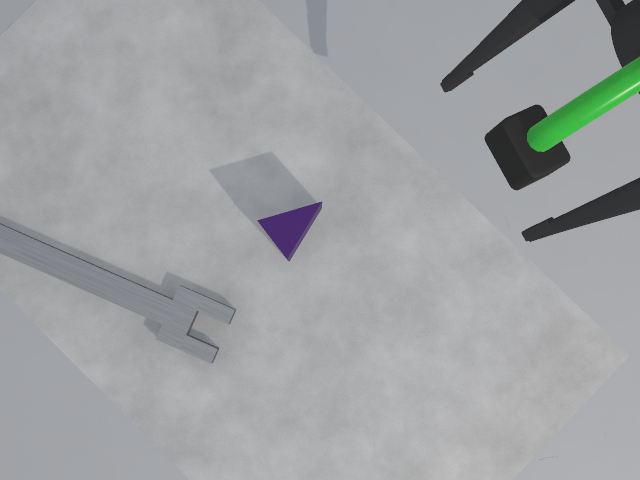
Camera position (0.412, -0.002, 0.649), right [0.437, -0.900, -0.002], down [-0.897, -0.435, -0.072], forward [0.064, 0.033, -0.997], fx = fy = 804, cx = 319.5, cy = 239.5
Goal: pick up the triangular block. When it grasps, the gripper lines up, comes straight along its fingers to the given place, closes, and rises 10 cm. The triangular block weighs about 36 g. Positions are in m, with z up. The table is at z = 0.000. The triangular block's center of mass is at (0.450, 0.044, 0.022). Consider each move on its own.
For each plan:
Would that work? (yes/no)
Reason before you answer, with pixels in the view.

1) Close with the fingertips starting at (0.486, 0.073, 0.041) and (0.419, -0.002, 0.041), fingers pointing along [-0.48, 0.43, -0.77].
Open fingertips: (275, 168) and (325, 289)
Their height above the table: 0.041 m
Way in: clear.
The fingers overlap it by 0.007 m from their tips.
Width at the pads: 0.020 m
Once gripped, the pads press on it about 20° from head-on.
Weight: about 36 g
Center of mass: (289, 229)
The pads can hold that.
Answer: yes

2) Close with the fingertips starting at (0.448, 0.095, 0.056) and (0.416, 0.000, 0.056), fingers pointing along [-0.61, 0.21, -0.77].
Open fingertips: (225, 197) and (321, 291)
Their height above the table: 0.056 m
Way in: clear.
Between the pads: nothing. They close 0.016 m to the side of it.
Answer: no

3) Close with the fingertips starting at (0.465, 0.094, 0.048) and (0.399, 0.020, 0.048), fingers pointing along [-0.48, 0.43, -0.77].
Open fingertips: (237, 178) and (288, 301)
Their height above the table: 0.048 m
Way in: clear.
Between the pads: nothing. They close 0.002 m to the side of it.
Answer: no
